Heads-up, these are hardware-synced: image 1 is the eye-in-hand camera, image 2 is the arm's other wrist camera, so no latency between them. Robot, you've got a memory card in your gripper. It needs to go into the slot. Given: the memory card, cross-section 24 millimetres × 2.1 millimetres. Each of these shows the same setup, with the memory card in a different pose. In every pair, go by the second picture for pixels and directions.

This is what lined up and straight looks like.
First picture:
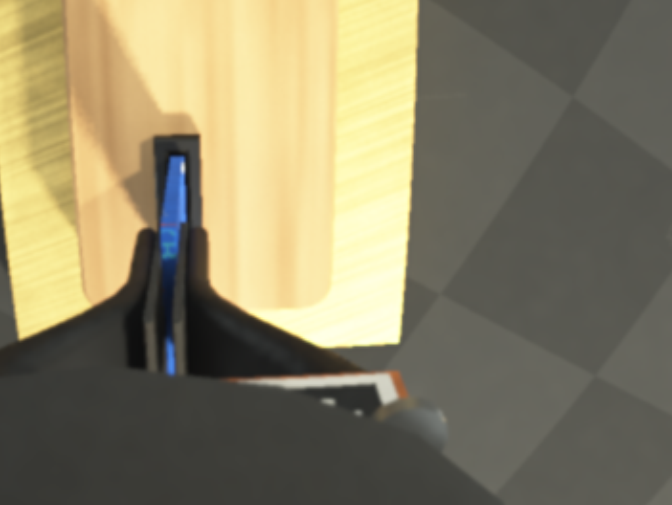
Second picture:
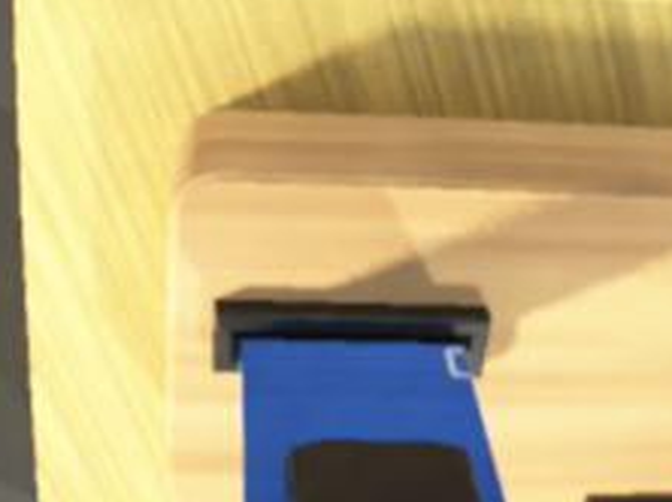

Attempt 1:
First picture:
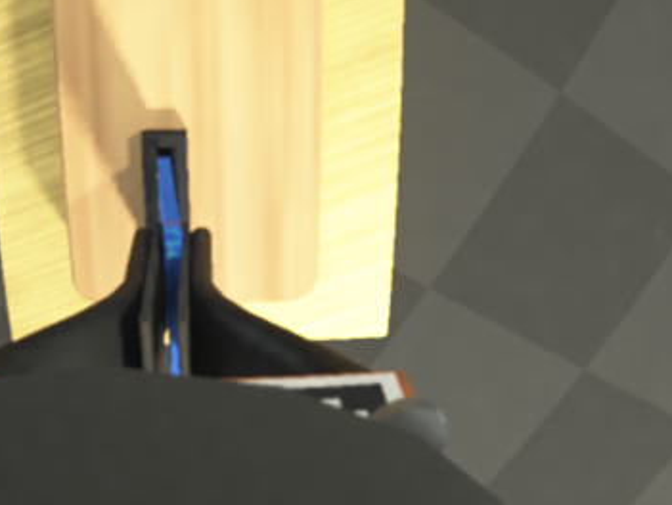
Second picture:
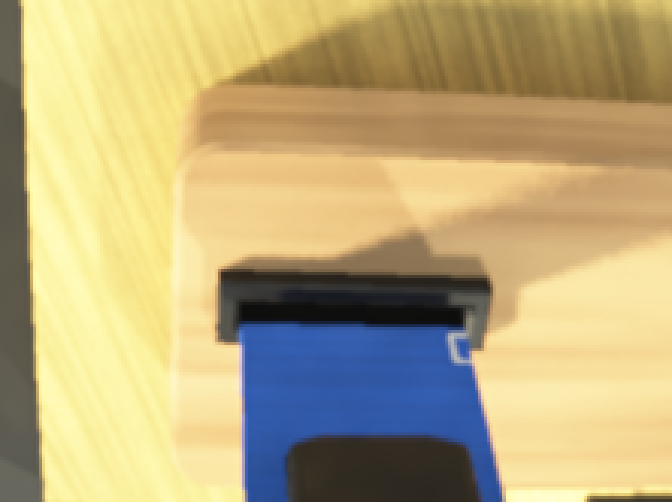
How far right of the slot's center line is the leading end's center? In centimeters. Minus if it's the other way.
0.0
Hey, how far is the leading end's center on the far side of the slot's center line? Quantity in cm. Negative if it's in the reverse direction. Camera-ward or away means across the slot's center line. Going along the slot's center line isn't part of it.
0.0
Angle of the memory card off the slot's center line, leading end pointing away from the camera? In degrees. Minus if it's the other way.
-5.1
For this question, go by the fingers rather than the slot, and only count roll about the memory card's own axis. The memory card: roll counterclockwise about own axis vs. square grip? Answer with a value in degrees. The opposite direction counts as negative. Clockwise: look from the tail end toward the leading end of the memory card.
0.0

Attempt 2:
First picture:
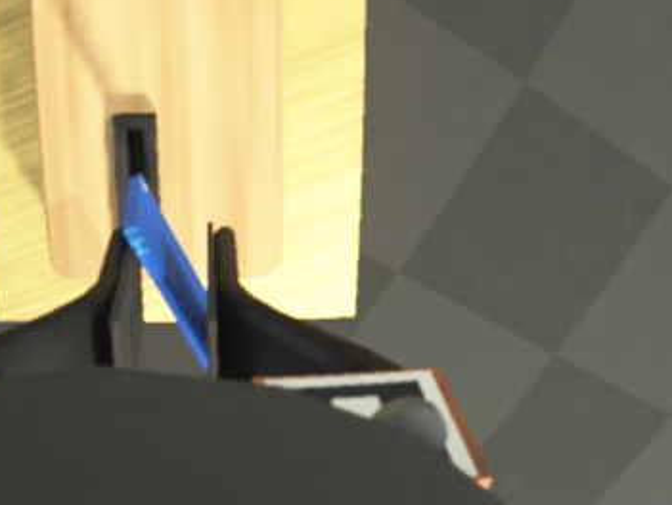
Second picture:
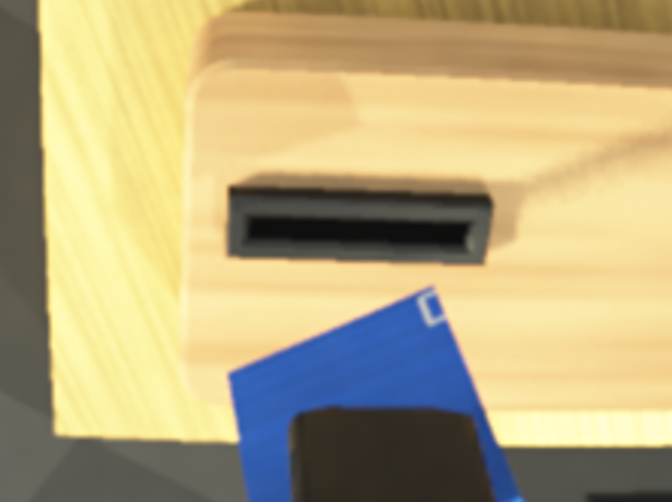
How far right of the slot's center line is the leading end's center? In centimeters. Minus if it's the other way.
-0.5
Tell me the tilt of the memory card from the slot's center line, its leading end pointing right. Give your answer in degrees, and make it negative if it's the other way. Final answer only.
-5.5
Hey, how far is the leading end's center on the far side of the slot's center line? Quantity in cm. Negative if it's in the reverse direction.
0.5
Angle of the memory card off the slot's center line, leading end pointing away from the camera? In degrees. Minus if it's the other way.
-5.3
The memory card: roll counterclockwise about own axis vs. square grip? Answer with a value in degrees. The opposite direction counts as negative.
26.7
